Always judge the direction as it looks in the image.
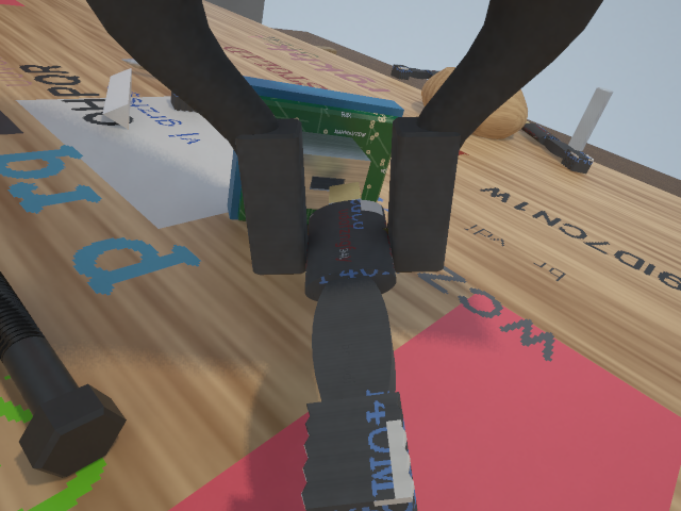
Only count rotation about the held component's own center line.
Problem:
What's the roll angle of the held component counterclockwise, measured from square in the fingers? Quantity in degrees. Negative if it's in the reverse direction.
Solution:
9
